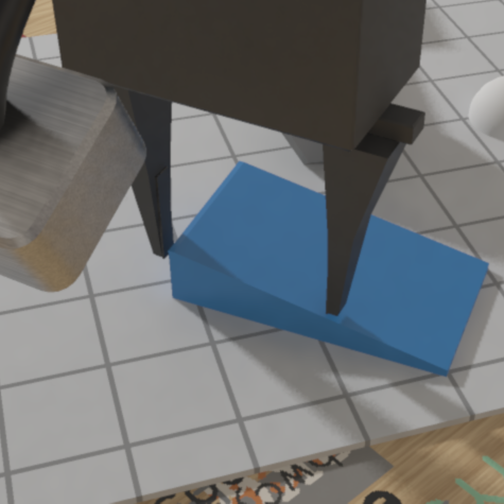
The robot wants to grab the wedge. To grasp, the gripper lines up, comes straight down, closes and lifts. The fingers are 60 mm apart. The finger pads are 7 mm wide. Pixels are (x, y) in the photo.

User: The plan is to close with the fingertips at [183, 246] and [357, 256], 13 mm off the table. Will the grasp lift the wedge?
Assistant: No.
